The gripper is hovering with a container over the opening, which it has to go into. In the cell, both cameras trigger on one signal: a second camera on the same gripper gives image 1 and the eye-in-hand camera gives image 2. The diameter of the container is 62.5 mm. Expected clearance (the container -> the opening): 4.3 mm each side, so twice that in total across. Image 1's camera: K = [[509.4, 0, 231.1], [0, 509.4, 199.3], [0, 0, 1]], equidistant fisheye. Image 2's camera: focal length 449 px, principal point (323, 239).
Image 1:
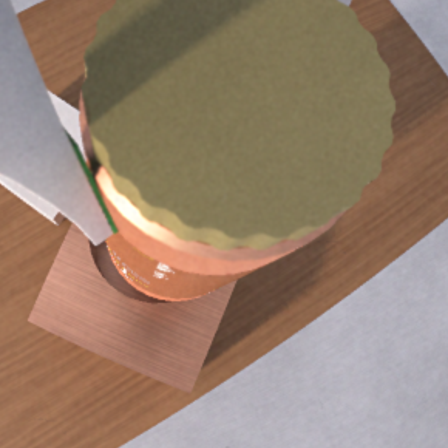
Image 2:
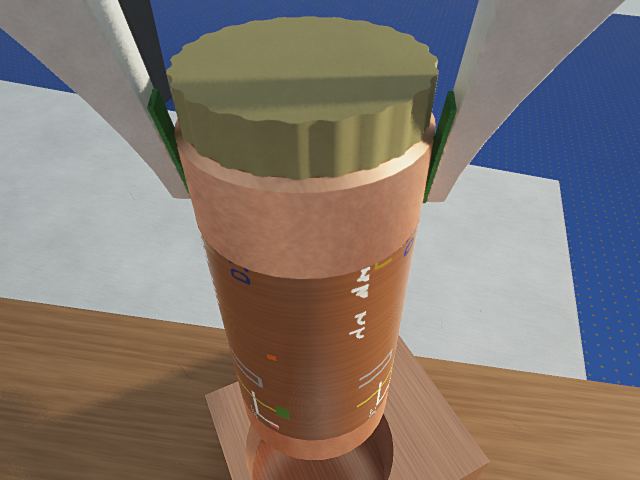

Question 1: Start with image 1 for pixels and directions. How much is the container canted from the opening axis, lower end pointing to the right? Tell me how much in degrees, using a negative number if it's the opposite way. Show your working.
Lower end at (175, 231)
50 mm back along its center line: (187, 204)
If it were straight, that would be at (182, 205)
The difference has a component of 5.0 px to the right
At about 2.81 px/mm, that's 5.0 / 2.81 = 1.8 mm
Its back end leans asin(1.8 / 50) = 2° that way, so its lower end points to the left
So: -2

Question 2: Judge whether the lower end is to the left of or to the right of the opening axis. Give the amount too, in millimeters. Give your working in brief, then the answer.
Lower end at (175, 231), opening at (156, 234)
Gap along the axis ≈ 35.7 mm
Pushed straight in, it lands at (171, 244)
Its miss has a component of 15.5 px to the right
Scale that way ≈ 1.92 px/mm
Offset = 15.5 / 1.92 = 8.1 mm
So: 8.1 mm right

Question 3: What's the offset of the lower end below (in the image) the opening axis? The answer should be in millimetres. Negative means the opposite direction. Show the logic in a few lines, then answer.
Lower end at (175, 231), opening at (156, 234)
Gap along the axis ≈ 35.7 mm
Pushed straight in, it lands at (171, 244)
Its miss has a component of 9.4 px toward the bottom of the picture
Scale that way ≈ 1.9 px/mm
Offset = 9.4 / 1.9 = 4.9 mm
So: 4.9
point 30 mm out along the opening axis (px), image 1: (157, 223)
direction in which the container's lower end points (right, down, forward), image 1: [-0.19, 0.25, 0.95]
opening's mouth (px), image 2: (319, 442)
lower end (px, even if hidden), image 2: (315, 388)
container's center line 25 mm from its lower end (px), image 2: (314, 357)
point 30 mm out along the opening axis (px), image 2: (321, 414)
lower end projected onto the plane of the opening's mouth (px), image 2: (314, 423)
